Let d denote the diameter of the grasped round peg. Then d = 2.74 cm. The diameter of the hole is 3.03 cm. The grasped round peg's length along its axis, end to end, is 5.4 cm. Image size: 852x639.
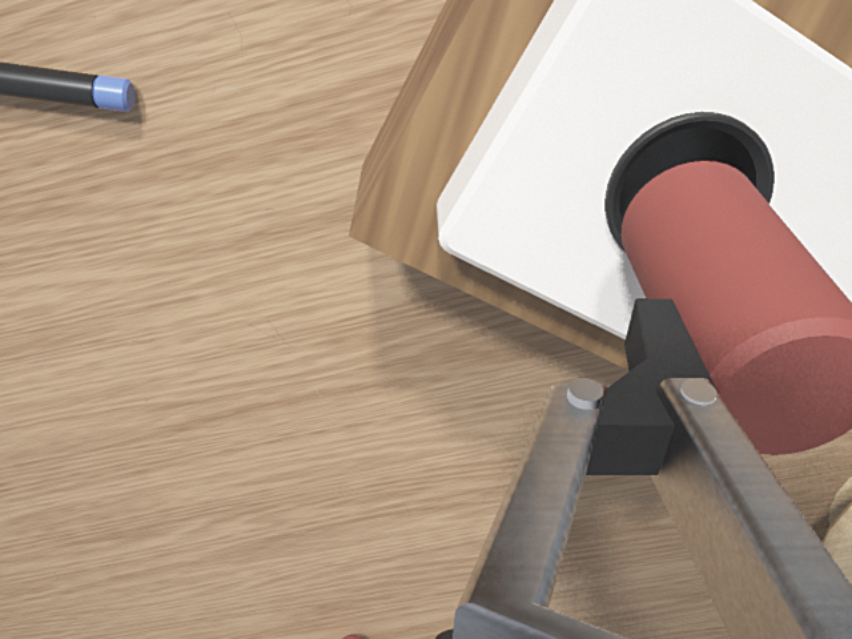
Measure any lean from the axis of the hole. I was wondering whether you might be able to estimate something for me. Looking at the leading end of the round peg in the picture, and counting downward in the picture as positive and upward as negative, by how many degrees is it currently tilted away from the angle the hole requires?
-6.1°

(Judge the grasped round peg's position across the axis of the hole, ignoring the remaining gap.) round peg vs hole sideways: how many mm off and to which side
5 mm, left
